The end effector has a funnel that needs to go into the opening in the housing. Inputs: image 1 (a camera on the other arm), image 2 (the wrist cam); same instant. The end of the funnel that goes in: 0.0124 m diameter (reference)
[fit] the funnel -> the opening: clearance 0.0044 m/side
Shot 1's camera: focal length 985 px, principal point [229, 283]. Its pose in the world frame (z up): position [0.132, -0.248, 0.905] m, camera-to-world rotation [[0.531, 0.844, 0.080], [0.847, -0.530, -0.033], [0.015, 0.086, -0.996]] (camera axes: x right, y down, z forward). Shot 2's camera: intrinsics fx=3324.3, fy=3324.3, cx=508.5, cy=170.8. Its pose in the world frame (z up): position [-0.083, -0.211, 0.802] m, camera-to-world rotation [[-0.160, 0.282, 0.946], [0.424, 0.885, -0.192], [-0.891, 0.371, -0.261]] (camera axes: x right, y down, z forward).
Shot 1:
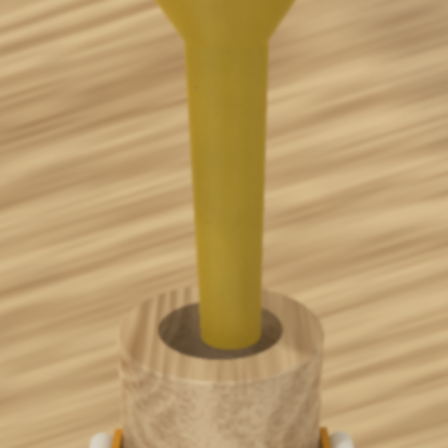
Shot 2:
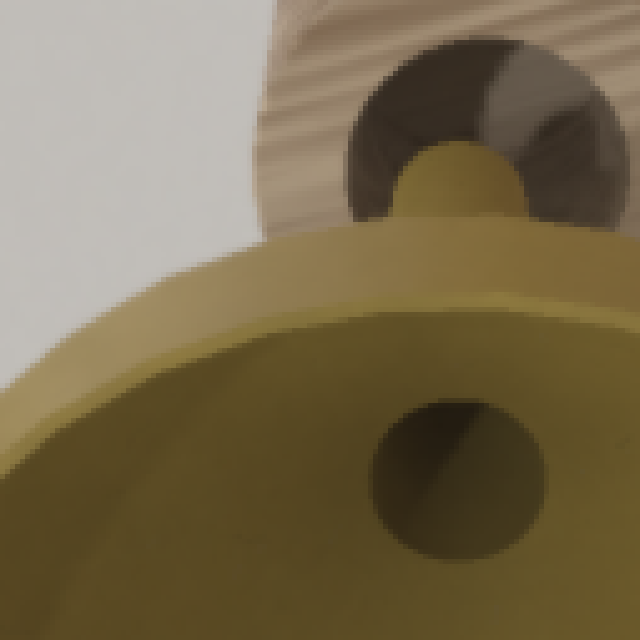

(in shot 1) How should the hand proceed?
It's lined up and straight, so push it straight in.
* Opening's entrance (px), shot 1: [220, 328]
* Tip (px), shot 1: [230, 334]
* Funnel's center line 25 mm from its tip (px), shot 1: [228, 194]
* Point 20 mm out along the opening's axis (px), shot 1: [219, 219]
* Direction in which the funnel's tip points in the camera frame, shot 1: [0.01, 0.90, 0.44]
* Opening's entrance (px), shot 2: [487, 173]
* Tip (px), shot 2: [459, 204]
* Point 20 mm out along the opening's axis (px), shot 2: [490, 274]
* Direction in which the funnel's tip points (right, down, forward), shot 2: [-0.01, -0.33, 0.94]
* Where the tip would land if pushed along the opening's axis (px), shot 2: [459, 203]
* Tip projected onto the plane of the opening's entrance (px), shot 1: [230, 335]
